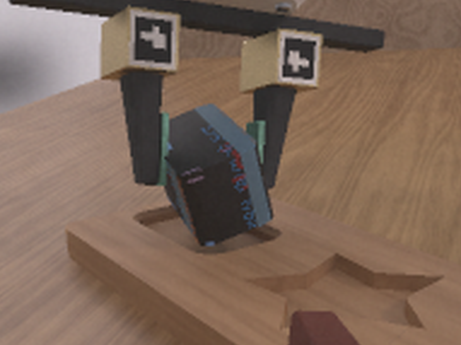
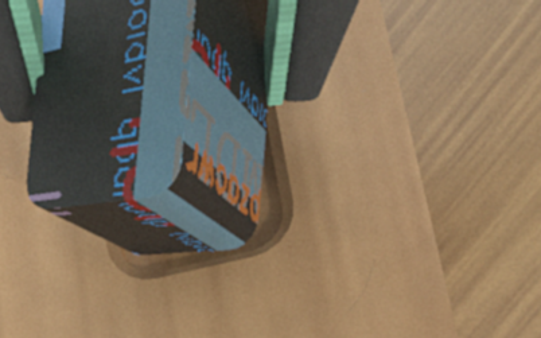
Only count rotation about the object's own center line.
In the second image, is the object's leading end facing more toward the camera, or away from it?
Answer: Away
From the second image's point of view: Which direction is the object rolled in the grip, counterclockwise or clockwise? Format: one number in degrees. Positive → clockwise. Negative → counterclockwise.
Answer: +10
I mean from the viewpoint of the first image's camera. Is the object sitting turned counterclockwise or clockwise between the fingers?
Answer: Clockwise
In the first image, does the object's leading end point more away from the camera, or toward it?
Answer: Away
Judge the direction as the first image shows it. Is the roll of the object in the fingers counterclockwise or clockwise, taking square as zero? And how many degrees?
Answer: Clockwise, 10°
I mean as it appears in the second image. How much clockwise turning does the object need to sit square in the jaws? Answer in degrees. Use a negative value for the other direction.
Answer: -10
